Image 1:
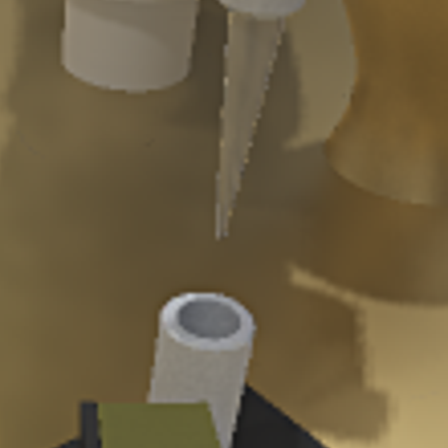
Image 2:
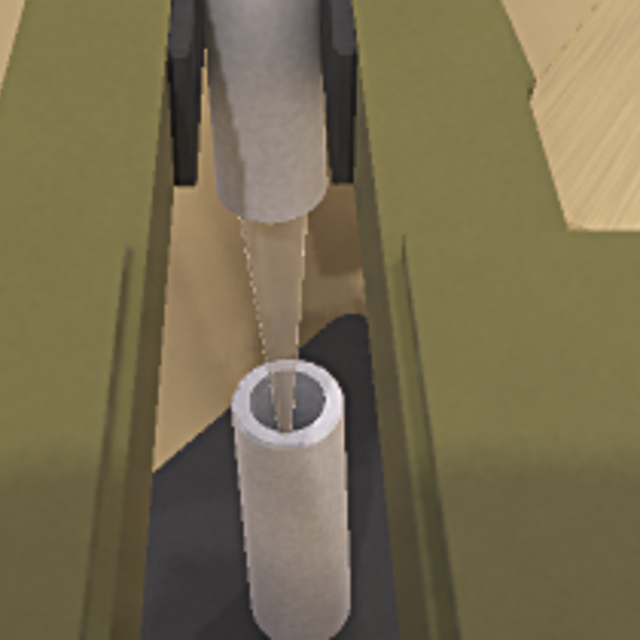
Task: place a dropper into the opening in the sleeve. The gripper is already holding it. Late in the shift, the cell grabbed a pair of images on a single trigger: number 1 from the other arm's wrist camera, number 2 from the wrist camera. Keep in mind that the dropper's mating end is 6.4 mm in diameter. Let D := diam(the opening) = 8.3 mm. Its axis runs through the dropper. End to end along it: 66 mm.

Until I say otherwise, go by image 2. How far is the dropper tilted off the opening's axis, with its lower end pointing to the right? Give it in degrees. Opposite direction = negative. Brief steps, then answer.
Lower end at [285, 431]
30 mm back along its center line: [272, 197]
If it were straight, that would be at [268, 200]
The difference has a component of 3.7 px to the right
At about 11.27 px/mm, that's 3.7 / 11.27 = 0.3 mm
Its back end leans asin(0.3 / 30) = 1° that way, so its lower end points to the left
Answer: -1
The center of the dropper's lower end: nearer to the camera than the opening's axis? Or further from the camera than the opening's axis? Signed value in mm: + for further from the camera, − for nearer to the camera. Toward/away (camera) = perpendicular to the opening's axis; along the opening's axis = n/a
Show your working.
Image 2: lower end at [285, 431], opening at [287, 400]
Image 1: lower end at [219, 235], opening at [208, 318]
Let g be the gap along the axis, d the offset away from image 2's camera, and s the offset to the right in image 2
s ≈ -0.4 mm
In image 2 it looks -2.9 mm out along the axis: 0.65 g + 0.76 d = -2.9
In image 1 it looks 10.8 mm out along the axis: 0.81 g - 0.59 d - 0.06 s = 10.8
Solving: g = 6.5 mm, d = -9.4 mm
Answer: -9.4
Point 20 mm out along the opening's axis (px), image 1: [233, 180]
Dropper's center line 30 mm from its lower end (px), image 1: [257, 9]
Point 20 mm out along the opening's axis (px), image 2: [277, 262]
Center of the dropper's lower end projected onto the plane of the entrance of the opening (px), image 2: [288, 475]
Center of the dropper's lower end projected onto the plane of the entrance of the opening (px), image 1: [212, 276]
